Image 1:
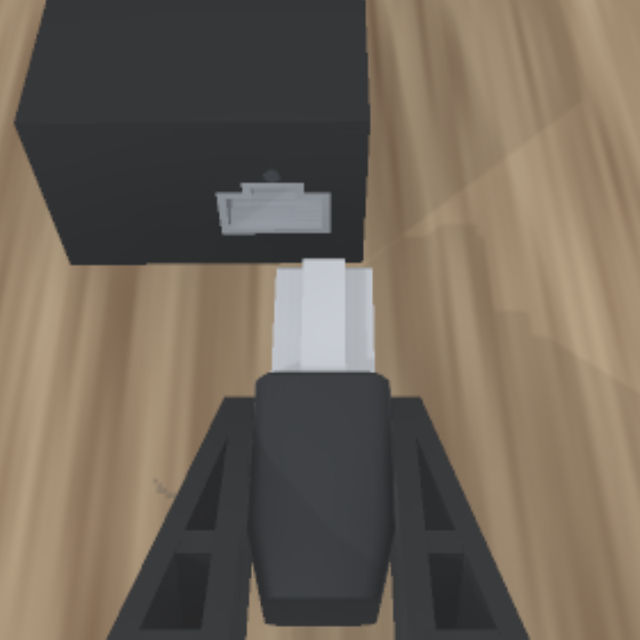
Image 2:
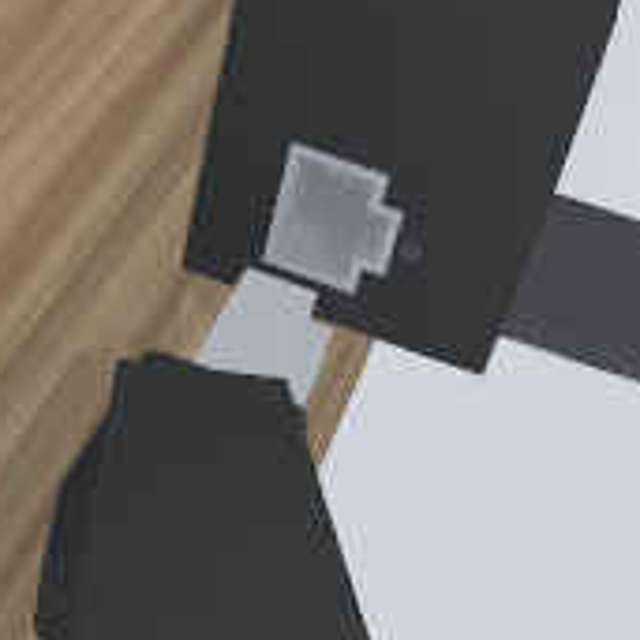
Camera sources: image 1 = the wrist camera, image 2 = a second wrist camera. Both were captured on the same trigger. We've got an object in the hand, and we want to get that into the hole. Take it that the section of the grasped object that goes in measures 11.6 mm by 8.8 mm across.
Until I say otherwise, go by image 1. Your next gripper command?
Move the object 6.4 mm left and 0.7 mm towards the camera. Then guide it straight in.
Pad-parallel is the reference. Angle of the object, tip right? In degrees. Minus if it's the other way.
0
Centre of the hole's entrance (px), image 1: (275, 213)
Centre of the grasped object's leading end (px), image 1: (324, 280)
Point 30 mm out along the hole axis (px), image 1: (266, 446)
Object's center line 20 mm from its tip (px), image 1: (322, 441)
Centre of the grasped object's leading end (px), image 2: (270, 325)
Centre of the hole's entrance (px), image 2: (323, 220)
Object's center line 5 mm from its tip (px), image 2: (252, 359)
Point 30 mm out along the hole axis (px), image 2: (210, 432)
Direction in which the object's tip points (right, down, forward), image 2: [0.34, -0.39, 0.86]
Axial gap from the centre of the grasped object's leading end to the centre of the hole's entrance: 9.2 mm
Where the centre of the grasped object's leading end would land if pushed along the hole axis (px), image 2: (301, 267)
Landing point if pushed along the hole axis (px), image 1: (324, 217)
